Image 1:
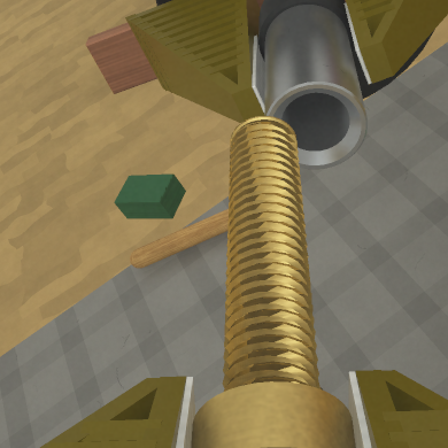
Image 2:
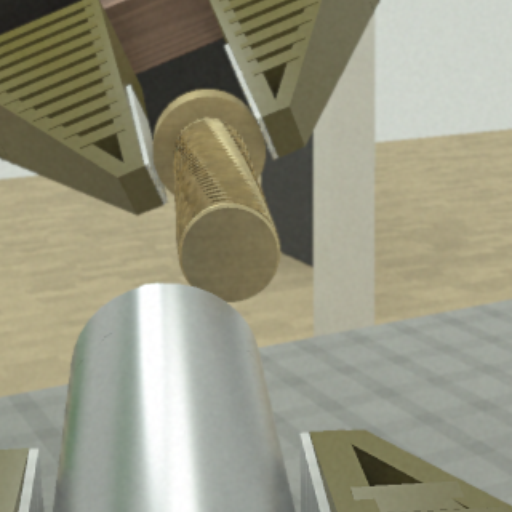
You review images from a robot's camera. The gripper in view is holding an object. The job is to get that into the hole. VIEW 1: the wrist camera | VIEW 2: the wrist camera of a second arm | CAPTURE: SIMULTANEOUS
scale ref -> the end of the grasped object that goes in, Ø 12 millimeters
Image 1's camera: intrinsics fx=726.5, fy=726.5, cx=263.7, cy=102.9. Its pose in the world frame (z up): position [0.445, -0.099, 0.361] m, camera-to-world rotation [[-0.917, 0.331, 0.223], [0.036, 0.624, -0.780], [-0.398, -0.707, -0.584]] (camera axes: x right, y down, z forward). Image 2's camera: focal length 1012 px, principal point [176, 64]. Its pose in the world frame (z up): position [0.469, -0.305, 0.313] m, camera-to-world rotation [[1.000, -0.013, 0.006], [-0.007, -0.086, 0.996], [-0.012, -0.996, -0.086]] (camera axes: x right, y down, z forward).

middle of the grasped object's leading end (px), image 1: [263, 140]
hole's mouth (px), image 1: [316, 128]
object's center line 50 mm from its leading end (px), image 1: [271, 405]
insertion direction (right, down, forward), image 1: [0.00, -0.50, 0.87]
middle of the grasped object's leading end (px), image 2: [229, 254]
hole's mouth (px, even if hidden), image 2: [166, 368]
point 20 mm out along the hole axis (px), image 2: [161, 282]
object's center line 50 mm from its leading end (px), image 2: [209, 156]
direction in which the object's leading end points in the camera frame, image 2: [0.01, 0.13, -0.99]
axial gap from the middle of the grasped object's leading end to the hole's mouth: 10.8 mm
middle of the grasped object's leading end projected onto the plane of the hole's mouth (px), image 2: [238, 299]
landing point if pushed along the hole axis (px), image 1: [263, 109]
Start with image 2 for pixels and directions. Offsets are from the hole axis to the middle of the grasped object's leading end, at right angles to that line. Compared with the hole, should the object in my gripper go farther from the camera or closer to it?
It should go farther from the camera.
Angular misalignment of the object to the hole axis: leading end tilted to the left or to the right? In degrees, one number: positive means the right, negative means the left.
-0.7
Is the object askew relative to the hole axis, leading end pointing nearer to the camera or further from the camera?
nearer
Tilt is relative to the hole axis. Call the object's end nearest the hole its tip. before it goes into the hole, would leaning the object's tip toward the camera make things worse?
yes
